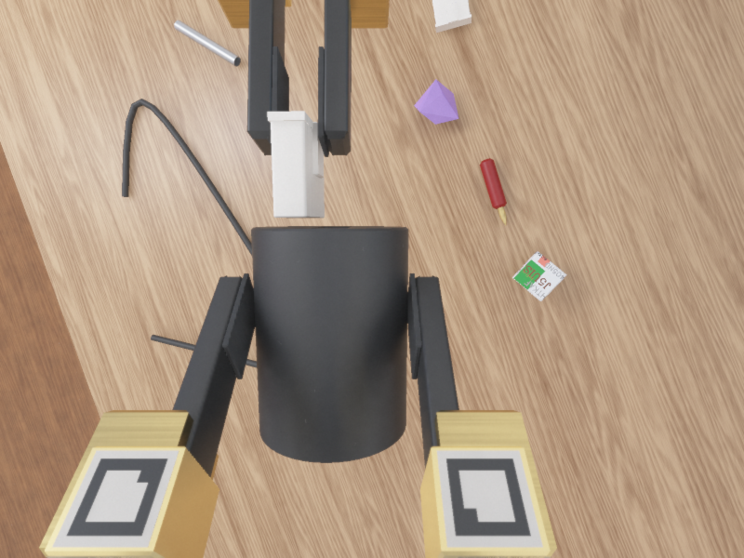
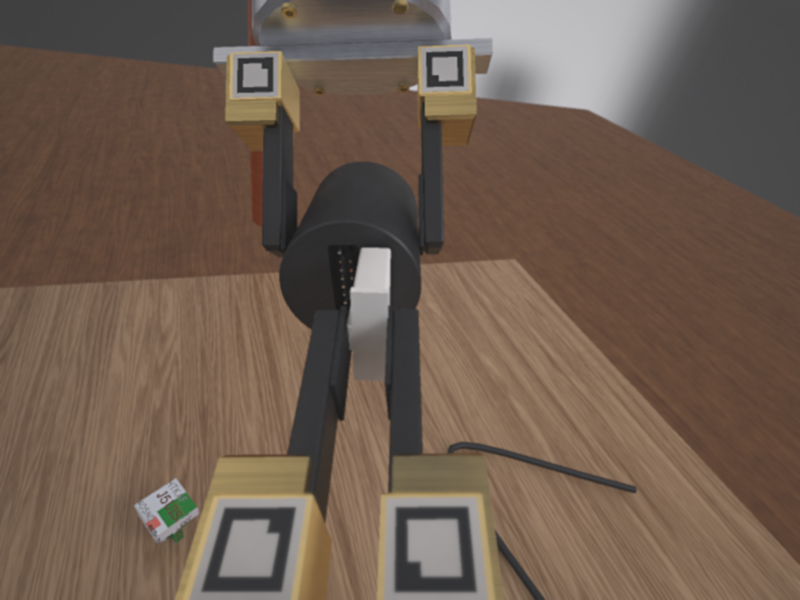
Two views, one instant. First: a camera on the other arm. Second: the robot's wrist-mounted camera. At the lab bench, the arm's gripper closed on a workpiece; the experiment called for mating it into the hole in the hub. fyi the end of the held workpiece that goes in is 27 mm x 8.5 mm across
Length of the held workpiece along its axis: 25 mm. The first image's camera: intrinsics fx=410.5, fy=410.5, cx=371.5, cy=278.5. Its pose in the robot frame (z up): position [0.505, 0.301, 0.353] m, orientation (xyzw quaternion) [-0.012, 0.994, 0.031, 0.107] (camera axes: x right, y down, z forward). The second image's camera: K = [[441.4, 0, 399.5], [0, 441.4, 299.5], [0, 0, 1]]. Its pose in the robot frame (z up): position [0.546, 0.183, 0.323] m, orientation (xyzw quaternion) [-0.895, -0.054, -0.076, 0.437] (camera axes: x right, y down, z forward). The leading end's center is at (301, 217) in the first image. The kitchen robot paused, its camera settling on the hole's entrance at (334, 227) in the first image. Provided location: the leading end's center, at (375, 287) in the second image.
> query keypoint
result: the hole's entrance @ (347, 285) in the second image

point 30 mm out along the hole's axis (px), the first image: (332, 117)
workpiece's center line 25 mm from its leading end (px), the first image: (299, 125)
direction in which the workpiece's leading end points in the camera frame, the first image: [0.00, 0.99, 0.14]
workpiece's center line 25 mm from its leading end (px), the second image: (369, 339)
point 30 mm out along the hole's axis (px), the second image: (333, 347)
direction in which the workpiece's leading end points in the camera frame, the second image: [0.01, -0.55, 0.84]
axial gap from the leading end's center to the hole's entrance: 2.6 mm
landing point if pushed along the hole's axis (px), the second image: (376, 283)
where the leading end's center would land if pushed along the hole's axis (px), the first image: (302, 227)
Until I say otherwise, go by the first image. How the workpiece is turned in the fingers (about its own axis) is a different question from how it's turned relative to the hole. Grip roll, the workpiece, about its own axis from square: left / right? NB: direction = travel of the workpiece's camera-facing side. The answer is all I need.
left
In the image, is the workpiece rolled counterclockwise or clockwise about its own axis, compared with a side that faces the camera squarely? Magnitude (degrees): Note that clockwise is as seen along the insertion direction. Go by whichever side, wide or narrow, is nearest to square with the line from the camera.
clockwise, 13 deg
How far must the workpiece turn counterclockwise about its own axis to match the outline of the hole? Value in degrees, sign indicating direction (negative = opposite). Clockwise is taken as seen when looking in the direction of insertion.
3
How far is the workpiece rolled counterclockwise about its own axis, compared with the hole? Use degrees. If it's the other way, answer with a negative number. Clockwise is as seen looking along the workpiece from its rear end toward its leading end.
-3
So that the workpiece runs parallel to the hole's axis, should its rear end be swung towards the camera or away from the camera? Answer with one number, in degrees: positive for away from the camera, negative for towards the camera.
0
